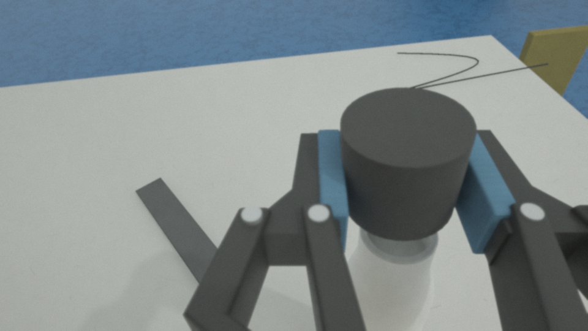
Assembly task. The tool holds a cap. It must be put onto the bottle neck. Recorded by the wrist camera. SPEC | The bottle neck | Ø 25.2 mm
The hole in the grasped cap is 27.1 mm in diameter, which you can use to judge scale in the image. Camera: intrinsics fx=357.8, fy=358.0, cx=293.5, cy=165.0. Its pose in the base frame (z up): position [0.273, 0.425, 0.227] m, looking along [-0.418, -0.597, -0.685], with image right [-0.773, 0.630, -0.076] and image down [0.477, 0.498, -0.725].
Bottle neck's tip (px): [398, 229]
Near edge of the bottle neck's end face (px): [392, 260]
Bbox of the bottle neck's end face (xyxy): [360, 201, 437, 262]
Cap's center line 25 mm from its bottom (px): [404, 130]
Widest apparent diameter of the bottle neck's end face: 78 px
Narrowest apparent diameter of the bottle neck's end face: 59 px
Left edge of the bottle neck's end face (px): [361, 221]
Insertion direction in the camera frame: [0.08, 0.72, 0.68]
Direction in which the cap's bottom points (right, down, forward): [0.11, 0.72, 0.68]
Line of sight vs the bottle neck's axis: 38 degrees
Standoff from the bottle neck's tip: 15.9 mm
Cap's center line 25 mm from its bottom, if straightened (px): [408, 129]
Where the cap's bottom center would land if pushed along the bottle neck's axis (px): [390, 228]
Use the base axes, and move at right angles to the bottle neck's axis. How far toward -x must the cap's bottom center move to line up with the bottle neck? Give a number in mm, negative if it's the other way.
1.6
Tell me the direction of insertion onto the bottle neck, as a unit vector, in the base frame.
[0.00, 0.00, -1.00]
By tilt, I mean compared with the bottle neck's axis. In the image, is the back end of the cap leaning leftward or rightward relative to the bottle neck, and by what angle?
Leftward, 2°
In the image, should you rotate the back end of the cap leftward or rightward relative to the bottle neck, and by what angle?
Rightward, 2°
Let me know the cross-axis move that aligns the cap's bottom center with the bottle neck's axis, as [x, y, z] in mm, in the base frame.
[-1.6, 2.0, 0.0]
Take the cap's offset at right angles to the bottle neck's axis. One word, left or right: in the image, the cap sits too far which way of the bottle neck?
left
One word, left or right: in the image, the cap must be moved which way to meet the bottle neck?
right
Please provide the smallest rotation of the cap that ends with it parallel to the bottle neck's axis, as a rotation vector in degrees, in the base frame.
[-1, -2, 0]
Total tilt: 2 degrees
